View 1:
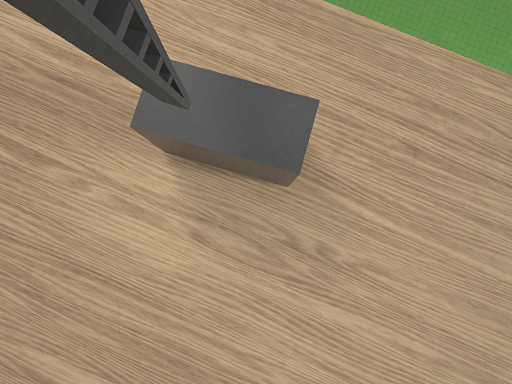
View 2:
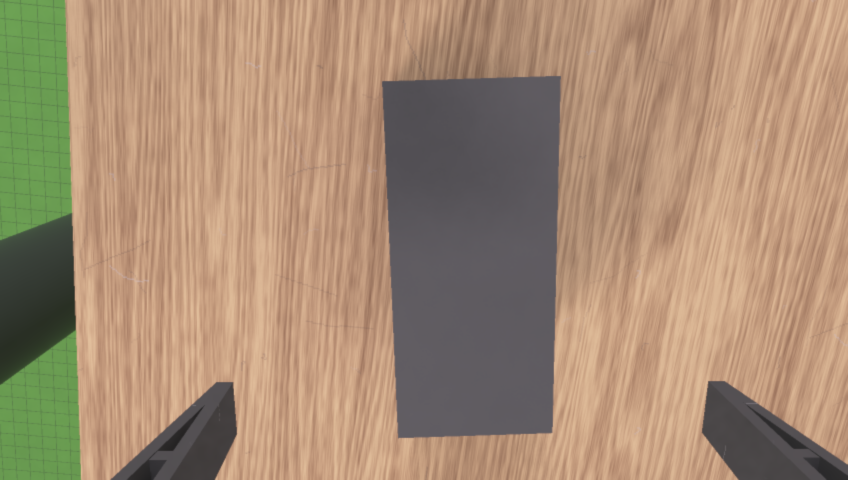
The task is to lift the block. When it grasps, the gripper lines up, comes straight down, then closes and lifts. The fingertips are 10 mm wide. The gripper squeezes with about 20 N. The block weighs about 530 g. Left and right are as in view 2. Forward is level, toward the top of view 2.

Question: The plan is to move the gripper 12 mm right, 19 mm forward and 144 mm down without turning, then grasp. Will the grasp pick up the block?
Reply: Yes
